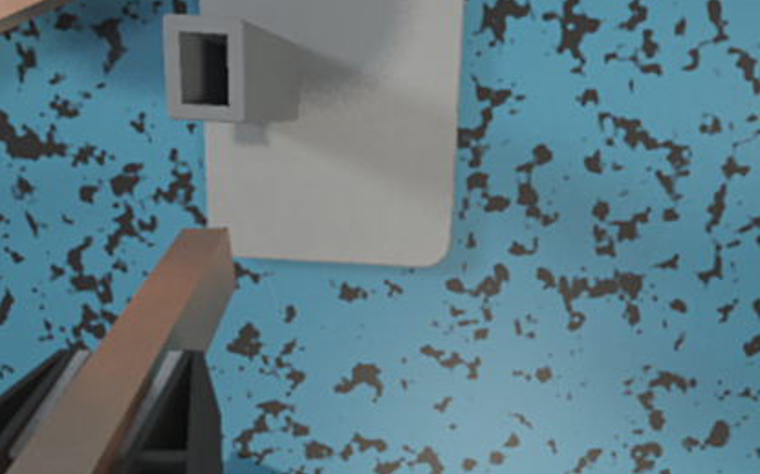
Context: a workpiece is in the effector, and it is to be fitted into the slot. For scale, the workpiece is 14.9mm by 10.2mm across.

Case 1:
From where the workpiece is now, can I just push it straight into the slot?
No. Swing the workpiece's back end 13 degrees toward the top of the picture and 4 degrees further from the camera, pivoting on its leading end. Turn it 3 degrees clockwise, as seen from its back end. Shift the workpiece 41.2 mm toward the top of the picture and 8.7 mm nearer to the camera. Then slide it straight in.
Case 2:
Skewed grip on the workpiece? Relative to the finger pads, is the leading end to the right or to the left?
Left
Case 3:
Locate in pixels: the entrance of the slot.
[204, 69]
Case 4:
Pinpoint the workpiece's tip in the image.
[210, 256]
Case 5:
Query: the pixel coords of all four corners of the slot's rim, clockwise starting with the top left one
[178, 31], [227, 33], [229, 106], [181, 104]
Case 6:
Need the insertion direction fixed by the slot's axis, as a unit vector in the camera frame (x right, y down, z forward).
[0.01, -0.25, 0.97]
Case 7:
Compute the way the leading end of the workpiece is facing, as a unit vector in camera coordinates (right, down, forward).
[-0.09, -0.45, 0.89]
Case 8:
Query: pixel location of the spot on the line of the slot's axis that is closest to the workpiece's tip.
[199, 68]
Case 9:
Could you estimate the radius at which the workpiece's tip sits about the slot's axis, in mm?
42.1
